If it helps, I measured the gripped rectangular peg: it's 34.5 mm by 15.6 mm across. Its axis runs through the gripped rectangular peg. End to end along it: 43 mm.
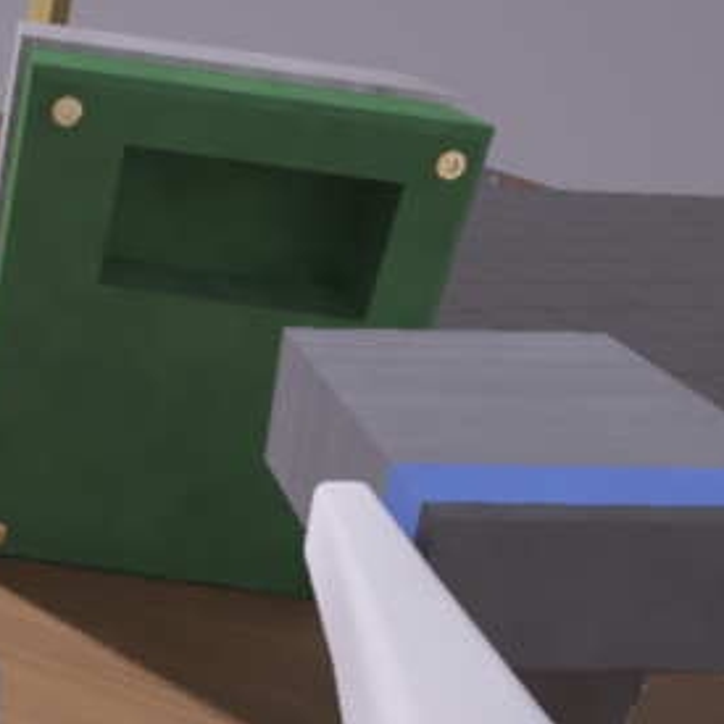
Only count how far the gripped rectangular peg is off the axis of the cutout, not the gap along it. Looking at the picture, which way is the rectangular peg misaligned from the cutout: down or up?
Down

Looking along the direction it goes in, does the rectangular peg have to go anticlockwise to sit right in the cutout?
No

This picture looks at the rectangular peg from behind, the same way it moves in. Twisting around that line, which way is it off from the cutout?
Counterclockwise.

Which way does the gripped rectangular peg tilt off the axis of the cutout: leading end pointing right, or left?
Left

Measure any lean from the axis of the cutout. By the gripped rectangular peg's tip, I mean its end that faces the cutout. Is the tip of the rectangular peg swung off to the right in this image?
No.
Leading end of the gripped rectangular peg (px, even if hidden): [427, 394]
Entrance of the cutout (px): [247, 235]
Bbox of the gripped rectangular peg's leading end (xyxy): [272, 333, 589, 451]
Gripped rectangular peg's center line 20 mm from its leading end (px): [503, 471]
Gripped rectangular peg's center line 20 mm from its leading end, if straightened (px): [493, 470]
